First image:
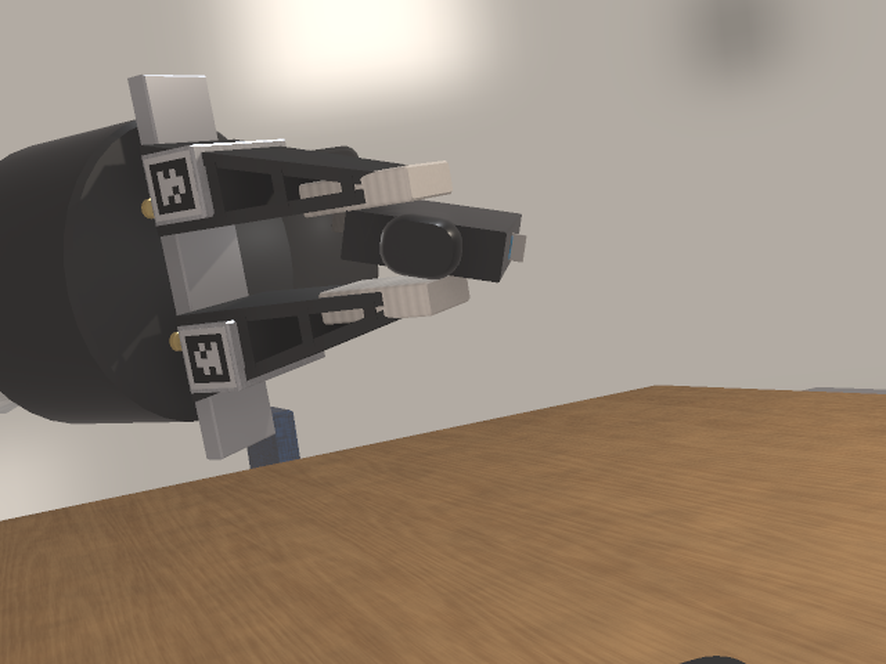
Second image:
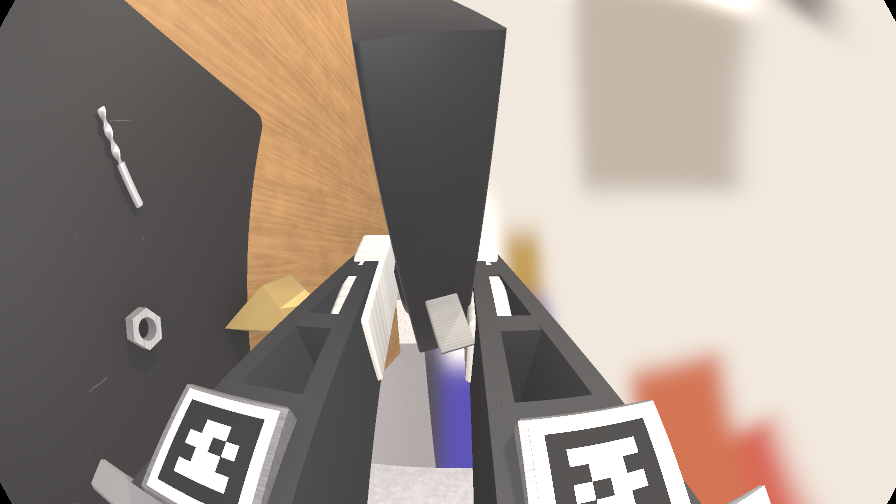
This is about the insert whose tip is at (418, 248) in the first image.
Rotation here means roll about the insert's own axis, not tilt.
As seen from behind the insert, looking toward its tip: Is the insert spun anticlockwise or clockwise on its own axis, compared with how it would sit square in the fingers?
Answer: anticlockwise
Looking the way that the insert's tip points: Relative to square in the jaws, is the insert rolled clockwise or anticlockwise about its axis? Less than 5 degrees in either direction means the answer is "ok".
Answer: anticlockwise
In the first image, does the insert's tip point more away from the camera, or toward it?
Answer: toward
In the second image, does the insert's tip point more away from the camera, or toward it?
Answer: away
